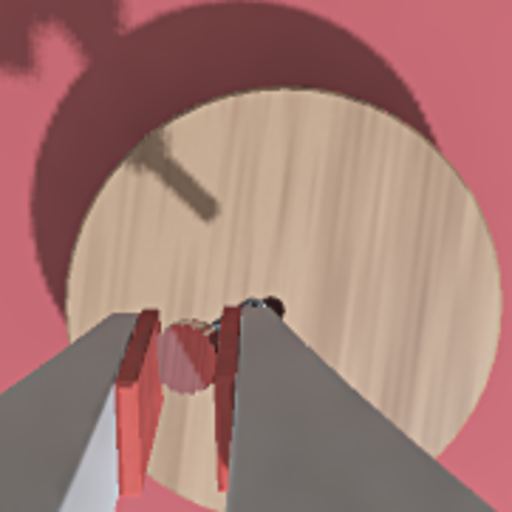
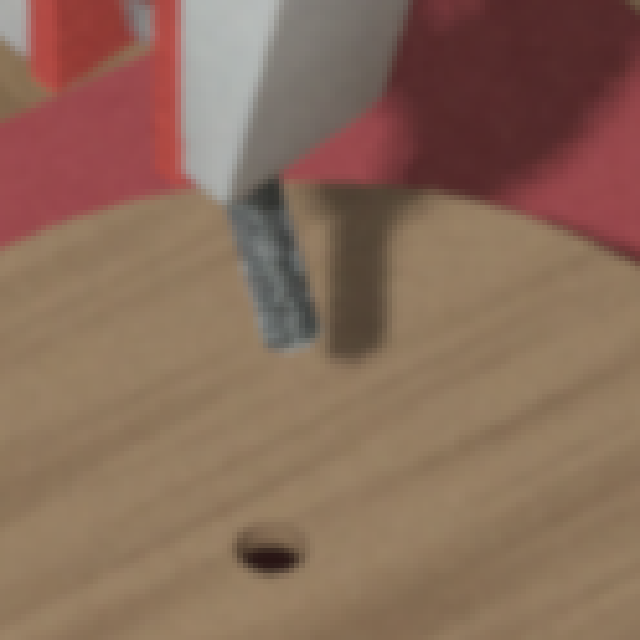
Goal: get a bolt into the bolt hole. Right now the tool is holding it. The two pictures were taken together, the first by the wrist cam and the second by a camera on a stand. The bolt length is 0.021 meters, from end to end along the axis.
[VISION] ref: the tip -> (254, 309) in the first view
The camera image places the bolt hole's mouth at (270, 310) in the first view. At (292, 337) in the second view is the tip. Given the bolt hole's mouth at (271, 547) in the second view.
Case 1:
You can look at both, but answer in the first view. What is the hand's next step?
Swing the bolt's tail end 19 deg right, pivoting on its tip. Shift the bolt 1.9 mm right and 2.9 mm down in the image. Then push it straight in.
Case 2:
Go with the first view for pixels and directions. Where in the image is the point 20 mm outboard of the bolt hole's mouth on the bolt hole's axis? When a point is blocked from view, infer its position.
(270, 354)
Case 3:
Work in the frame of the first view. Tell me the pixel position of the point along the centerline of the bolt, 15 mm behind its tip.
(205, 344)
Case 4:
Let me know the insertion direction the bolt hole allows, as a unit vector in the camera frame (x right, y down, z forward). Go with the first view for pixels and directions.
[-0.04, -0.05, 1.00]
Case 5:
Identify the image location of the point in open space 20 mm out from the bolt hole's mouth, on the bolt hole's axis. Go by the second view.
(274, 264)
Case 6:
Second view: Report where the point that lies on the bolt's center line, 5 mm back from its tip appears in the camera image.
(269, 251)
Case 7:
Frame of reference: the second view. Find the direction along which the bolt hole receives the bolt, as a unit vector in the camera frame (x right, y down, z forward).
[0.03, 0.62, 0.78]
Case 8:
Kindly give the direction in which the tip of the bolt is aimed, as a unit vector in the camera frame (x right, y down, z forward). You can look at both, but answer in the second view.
[0.25, 0.77, 0.59]
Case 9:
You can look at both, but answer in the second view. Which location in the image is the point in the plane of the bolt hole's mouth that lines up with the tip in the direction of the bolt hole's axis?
(290, 497)
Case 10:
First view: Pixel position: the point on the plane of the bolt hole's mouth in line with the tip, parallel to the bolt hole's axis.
(255, 287)
